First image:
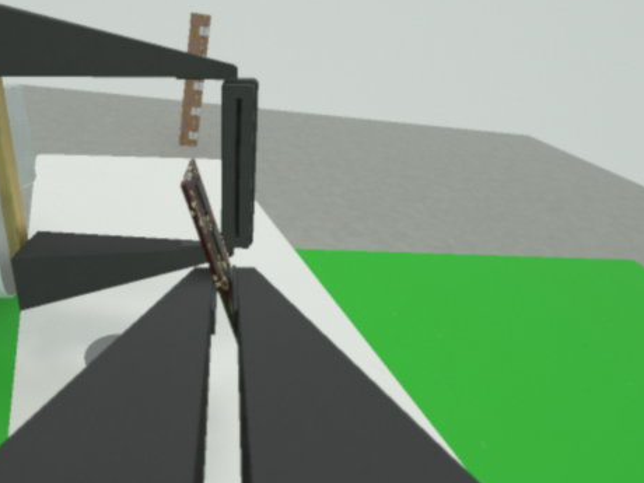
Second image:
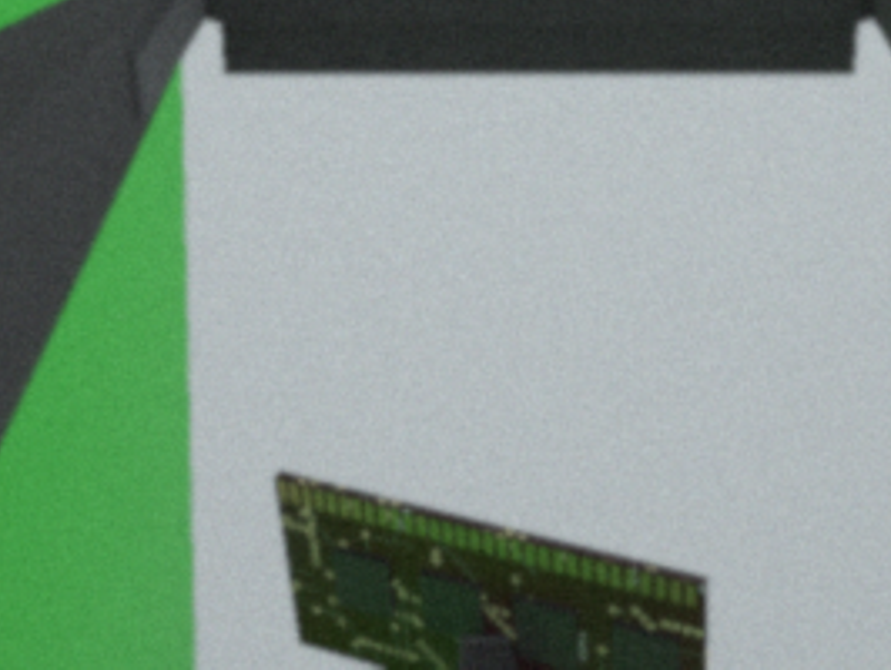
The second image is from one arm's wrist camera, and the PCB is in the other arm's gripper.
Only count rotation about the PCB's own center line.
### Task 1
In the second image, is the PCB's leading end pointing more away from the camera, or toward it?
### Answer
Toward

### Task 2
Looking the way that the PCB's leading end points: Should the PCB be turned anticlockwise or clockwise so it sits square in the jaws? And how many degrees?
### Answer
Clockwise, 18 deg
